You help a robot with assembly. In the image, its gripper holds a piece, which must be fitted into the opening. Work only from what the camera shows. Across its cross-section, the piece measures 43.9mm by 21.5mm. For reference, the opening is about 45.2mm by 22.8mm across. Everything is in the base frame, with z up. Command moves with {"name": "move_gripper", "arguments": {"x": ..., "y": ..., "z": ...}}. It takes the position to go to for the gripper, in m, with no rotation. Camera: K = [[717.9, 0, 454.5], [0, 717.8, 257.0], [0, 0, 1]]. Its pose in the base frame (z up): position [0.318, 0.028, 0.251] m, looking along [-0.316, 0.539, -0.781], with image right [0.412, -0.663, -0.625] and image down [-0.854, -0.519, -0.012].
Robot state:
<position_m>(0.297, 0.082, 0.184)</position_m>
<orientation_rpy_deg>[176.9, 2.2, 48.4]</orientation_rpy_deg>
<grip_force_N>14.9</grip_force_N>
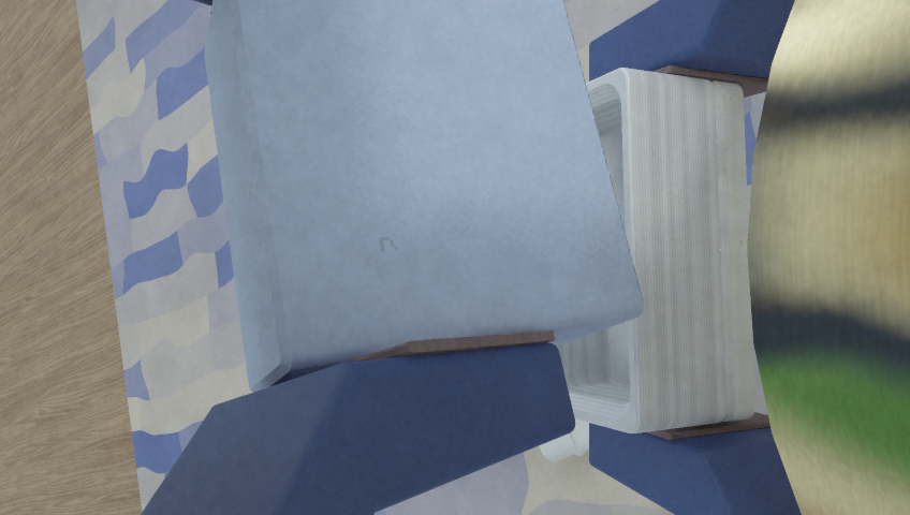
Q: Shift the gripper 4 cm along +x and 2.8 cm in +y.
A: {"name": "move_gripper", "arguments": {"x": 0.337, "y": 0.110, "z": 0.184}}

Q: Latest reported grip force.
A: 14.9 N
